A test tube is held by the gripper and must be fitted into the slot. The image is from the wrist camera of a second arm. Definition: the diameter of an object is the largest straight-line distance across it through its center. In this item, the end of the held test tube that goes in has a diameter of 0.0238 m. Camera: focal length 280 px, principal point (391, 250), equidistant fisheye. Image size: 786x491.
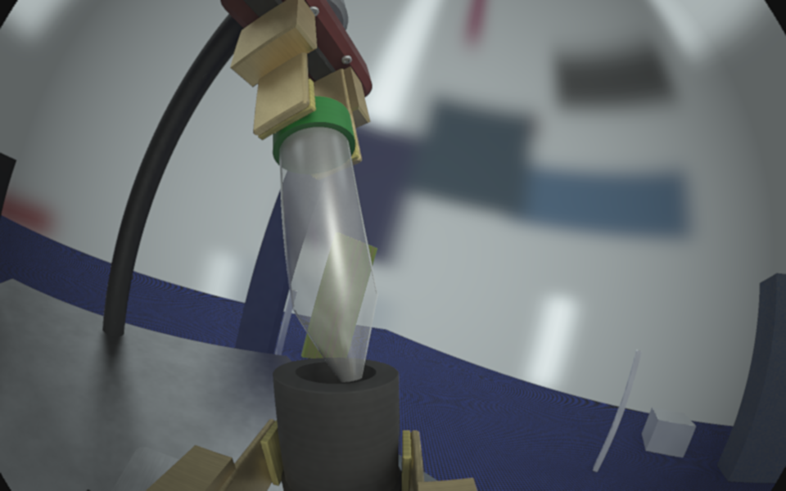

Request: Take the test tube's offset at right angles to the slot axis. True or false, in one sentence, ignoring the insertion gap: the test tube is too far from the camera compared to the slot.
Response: False, it is not too far from the camera.
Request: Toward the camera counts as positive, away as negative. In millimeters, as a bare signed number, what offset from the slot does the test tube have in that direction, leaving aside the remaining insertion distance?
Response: 11
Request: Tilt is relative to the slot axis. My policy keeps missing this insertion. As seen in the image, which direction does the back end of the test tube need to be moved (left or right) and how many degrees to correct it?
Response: Right, 11 degrees
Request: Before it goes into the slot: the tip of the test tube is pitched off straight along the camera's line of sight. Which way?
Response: Toward the lens
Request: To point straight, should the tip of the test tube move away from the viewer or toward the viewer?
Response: away
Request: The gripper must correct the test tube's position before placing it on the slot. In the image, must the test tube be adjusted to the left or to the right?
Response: To the left
